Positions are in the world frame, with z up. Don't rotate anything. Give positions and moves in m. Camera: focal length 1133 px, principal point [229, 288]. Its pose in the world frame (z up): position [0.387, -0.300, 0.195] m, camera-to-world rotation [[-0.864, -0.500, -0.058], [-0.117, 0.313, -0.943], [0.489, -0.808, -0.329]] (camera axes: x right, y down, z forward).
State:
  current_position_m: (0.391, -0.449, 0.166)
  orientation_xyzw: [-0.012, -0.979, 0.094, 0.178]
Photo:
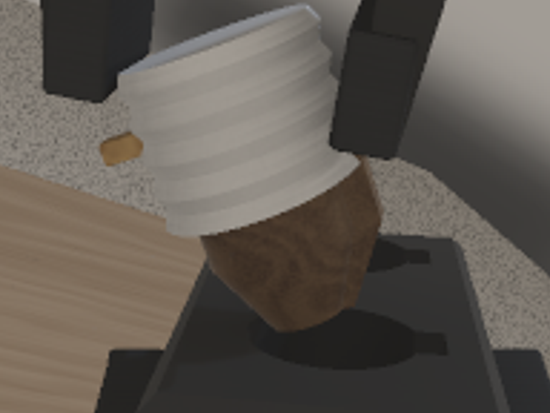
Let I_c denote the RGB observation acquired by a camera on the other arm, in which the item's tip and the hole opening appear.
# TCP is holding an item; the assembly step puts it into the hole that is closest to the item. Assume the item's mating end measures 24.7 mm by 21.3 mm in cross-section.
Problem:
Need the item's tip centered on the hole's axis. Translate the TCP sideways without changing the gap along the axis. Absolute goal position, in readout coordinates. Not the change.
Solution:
(0.388, -0.447, 0.168)
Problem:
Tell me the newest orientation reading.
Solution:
[-0.012, -0.979, 0.094, 0.178]
